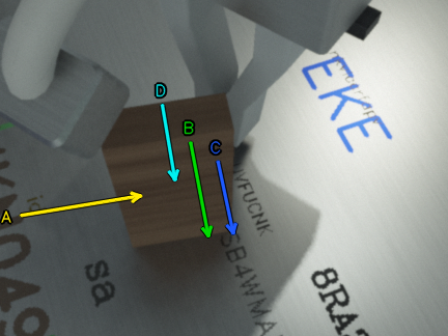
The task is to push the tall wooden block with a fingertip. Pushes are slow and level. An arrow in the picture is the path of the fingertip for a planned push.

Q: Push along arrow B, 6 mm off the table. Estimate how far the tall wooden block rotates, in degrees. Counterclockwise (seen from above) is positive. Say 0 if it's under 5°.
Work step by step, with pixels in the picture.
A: The push goes from [190, 142] to [208, 235].
In the picture, it goes mostly down.
The center of mass is at [173, 179]. Projected to the push's height, it's at [179, 217].
The push's line passes right of the center of mass.
Pushing down, right of the center of mass, turns it clockwise.
Answer: -46
